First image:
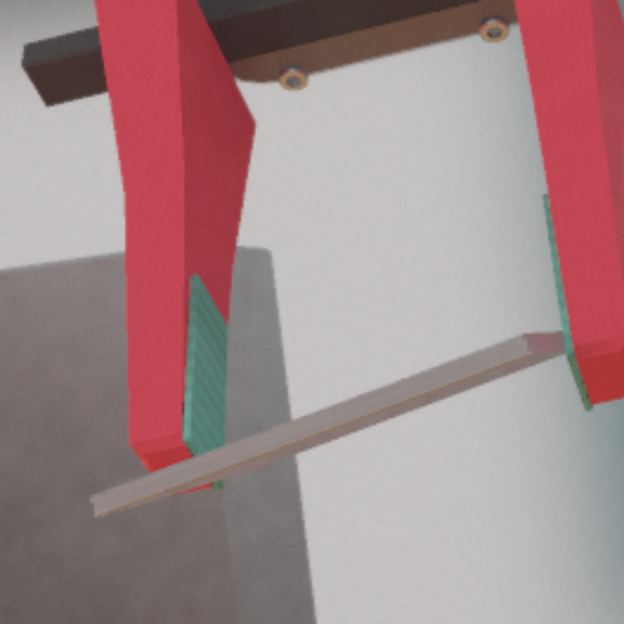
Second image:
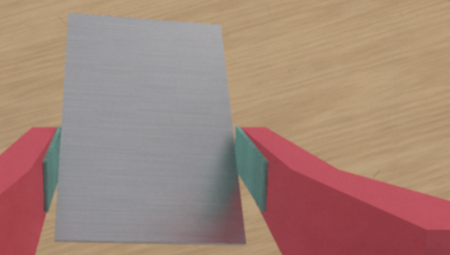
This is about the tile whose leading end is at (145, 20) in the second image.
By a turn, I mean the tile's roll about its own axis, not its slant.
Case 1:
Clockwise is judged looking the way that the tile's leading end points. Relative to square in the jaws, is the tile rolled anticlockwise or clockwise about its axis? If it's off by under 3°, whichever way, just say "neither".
clockwise

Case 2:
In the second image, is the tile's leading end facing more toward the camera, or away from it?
away

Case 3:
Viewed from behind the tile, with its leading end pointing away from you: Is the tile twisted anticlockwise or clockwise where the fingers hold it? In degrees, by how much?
8° clockwise

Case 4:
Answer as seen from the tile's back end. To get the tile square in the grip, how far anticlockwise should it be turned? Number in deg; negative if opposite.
8

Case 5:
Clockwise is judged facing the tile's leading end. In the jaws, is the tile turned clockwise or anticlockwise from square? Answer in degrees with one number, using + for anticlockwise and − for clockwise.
8
